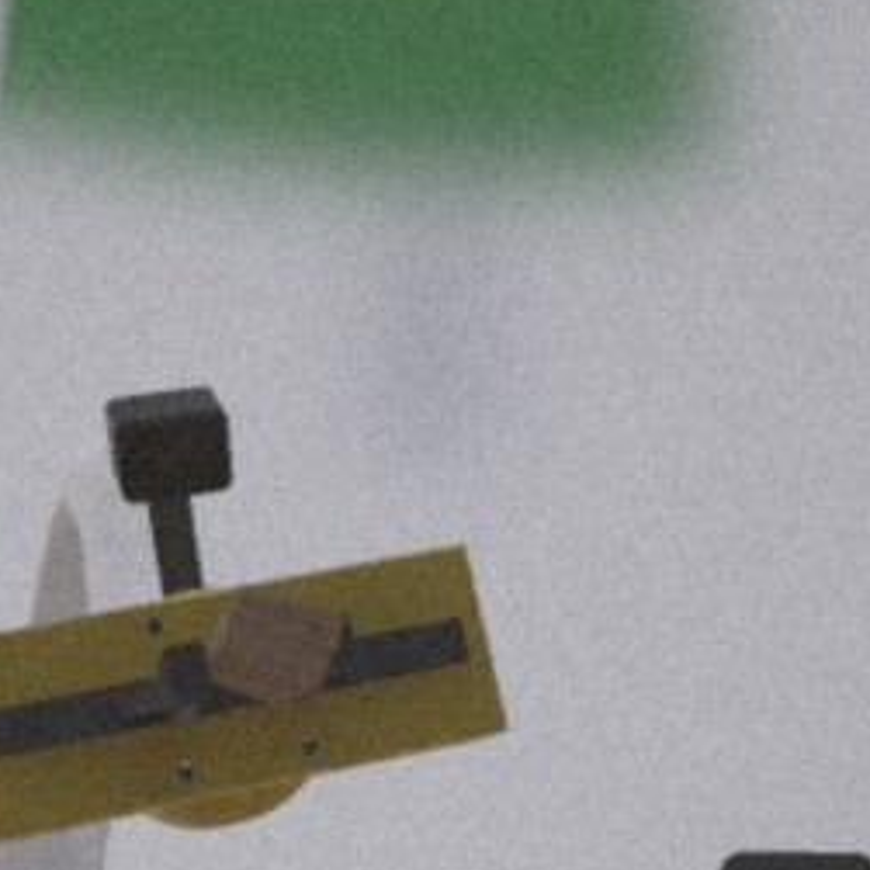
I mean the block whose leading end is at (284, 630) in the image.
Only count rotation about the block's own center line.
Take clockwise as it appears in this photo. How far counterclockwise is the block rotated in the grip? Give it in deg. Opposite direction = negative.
-31
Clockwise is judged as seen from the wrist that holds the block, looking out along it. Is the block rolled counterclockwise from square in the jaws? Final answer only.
yes
